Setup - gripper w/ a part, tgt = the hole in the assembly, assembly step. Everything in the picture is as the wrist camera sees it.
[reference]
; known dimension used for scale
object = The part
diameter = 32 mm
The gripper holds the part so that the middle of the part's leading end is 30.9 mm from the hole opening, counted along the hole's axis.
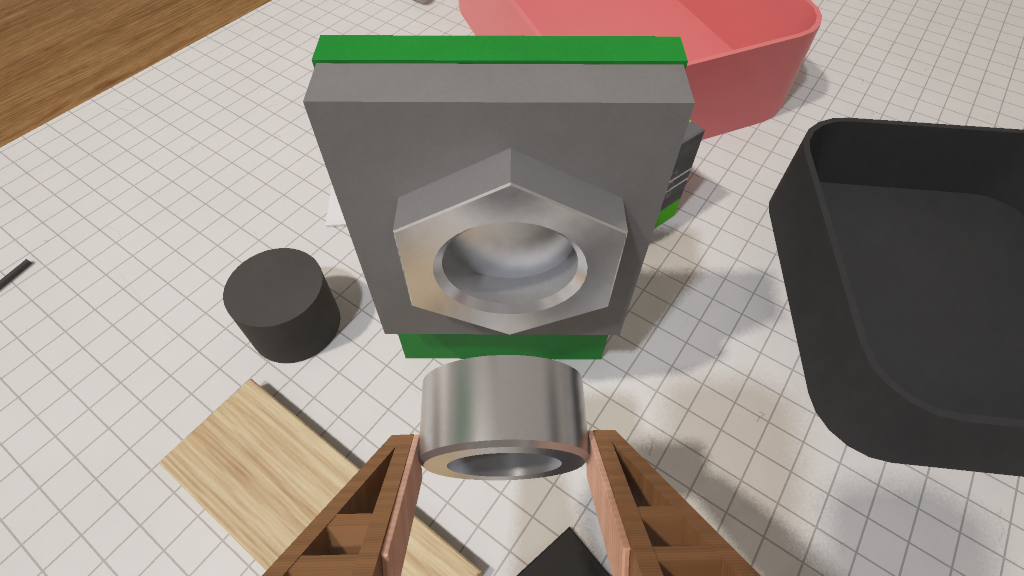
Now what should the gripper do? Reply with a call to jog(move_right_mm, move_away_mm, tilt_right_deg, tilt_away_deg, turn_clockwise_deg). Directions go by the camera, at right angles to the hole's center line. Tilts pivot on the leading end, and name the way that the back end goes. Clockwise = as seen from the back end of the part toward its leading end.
jog(1.4, 4.1, -2, -6, 0)
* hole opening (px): [510, 273]
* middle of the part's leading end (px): [502, 384]
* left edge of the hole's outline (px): [441, 272]
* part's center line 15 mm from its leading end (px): [504, 461]
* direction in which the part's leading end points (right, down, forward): [-0.02, -0.87, 0.49]
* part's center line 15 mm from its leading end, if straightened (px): [501, 459]
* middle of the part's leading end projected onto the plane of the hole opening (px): [504, 262]
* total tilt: 6°
